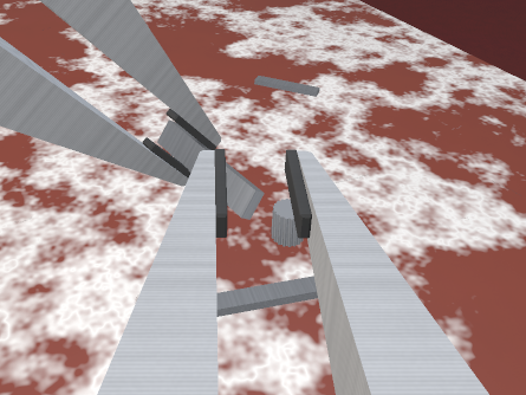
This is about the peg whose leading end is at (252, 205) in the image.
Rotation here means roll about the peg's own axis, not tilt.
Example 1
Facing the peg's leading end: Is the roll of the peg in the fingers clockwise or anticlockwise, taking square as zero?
anticlockwise
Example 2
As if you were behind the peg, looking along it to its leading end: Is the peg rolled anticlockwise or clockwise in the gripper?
clockwise
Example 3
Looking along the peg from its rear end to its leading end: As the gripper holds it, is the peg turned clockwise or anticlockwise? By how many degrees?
14 degrees clockwise
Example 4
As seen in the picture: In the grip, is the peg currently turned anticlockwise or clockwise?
anticlockwise
